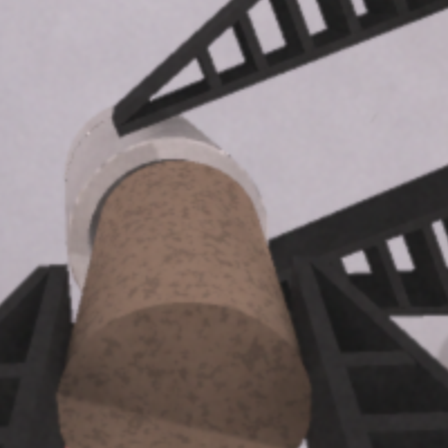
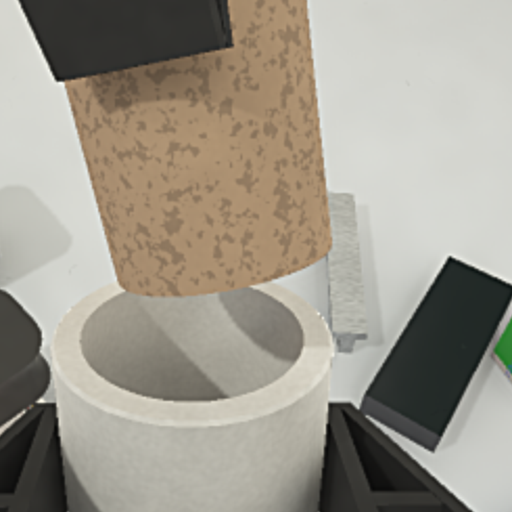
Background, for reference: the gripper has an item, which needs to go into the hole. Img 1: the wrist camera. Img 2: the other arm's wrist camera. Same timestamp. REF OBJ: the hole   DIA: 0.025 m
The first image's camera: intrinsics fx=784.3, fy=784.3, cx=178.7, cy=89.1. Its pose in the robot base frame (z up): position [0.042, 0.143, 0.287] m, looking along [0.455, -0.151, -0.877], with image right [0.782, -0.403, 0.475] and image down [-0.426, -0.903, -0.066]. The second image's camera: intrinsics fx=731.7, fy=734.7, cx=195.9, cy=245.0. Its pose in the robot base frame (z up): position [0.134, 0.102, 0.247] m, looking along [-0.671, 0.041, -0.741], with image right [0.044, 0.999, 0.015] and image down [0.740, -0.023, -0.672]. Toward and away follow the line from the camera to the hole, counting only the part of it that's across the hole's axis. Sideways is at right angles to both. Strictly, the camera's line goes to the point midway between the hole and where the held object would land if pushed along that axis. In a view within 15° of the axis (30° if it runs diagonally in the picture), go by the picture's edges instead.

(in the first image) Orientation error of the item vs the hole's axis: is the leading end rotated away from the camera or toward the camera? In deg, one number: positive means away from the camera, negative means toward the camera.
-10

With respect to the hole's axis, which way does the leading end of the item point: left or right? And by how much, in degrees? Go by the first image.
Right, 13°

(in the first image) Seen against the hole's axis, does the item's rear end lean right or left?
Left

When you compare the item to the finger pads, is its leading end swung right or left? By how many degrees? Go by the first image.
0°

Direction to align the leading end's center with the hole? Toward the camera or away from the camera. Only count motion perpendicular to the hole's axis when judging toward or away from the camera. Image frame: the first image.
Away
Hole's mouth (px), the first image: (169, 239)
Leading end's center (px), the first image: (179, 233)
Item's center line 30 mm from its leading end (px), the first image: (183, 381)
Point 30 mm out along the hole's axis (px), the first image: (206, 313)
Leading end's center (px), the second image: (223, 259)
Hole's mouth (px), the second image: (192, 331)
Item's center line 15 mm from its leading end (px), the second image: (197, 116)
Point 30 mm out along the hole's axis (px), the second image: (190, 61)
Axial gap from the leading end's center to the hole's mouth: 9.8 mm
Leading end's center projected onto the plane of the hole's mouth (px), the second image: (222, 338)
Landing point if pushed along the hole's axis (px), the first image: (169, 215)

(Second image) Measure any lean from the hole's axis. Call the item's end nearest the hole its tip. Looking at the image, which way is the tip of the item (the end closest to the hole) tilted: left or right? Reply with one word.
right
